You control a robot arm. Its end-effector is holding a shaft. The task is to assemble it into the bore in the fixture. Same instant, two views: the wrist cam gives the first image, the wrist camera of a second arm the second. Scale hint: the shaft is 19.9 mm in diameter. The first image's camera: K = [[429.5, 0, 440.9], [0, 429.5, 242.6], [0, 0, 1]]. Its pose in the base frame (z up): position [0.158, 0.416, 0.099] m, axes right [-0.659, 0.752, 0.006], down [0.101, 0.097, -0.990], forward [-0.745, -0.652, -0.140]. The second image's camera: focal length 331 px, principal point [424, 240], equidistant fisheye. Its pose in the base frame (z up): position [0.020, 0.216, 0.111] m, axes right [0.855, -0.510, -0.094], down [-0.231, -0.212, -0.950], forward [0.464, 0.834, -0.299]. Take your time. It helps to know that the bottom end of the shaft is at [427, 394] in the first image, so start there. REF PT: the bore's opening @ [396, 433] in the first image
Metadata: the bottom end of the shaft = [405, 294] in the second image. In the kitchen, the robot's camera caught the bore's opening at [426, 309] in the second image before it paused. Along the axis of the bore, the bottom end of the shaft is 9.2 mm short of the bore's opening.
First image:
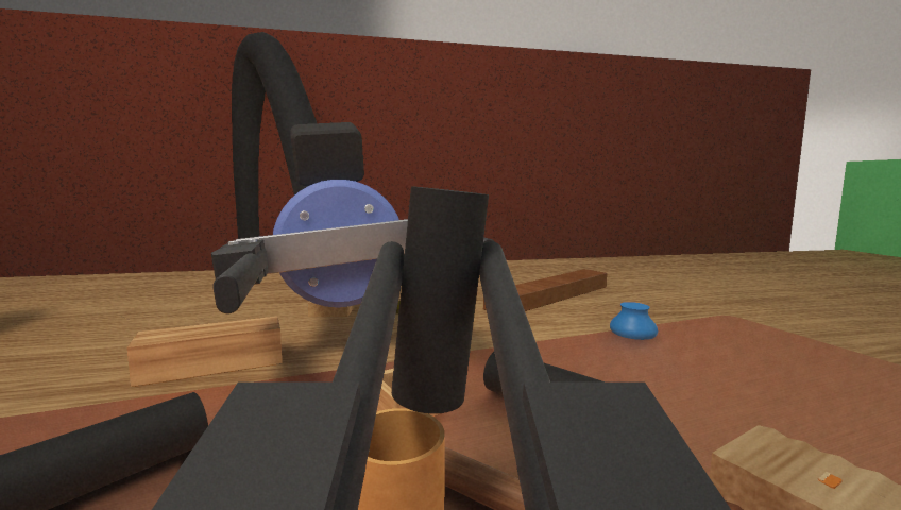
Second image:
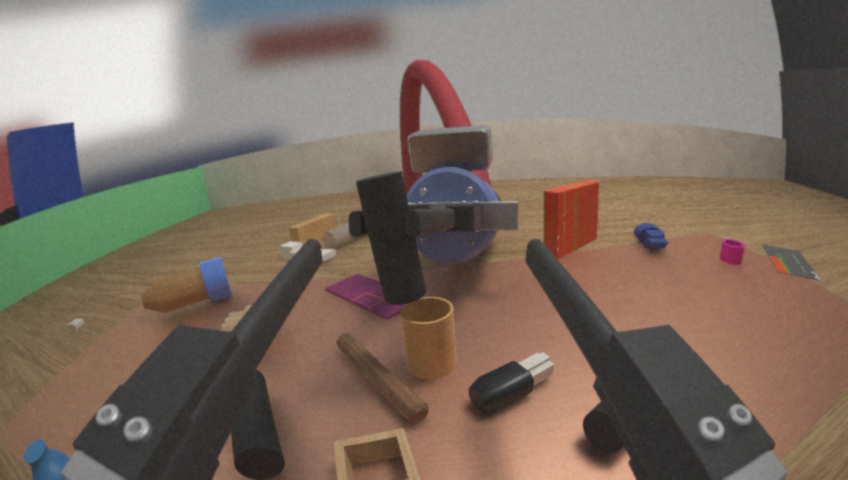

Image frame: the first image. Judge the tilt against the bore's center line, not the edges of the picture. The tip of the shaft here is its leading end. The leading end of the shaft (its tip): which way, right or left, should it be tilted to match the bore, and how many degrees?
Right, 6°
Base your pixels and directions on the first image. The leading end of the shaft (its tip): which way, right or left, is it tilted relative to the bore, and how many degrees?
Left, 6°
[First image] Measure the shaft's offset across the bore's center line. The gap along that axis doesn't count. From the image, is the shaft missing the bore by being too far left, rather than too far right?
No
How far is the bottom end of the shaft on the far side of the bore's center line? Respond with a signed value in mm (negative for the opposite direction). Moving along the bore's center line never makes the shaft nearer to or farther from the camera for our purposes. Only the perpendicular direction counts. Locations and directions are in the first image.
3.1
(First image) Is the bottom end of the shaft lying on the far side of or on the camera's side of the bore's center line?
Far side
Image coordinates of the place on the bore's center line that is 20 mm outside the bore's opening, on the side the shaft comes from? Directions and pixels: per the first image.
[395, 361]
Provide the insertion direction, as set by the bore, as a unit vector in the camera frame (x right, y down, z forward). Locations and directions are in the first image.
[-0.01, 0.99, 0.14]
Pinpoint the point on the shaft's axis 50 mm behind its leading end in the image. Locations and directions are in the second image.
[381, 188]
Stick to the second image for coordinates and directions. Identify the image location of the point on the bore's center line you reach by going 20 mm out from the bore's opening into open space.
[422, 271]
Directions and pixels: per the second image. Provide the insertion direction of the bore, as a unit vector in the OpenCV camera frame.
[0.09, 0.95, 0.30]
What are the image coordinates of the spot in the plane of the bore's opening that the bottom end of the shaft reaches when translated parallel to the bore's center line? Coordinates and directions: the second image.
[407, 311]
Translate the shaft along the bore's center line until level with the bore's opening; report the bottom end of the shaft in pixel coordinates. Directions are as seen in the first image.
[427, 425]
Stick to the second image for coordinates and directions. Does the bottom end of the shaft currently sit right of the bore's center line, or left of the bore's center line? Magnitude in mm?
Left, 9.0 mm
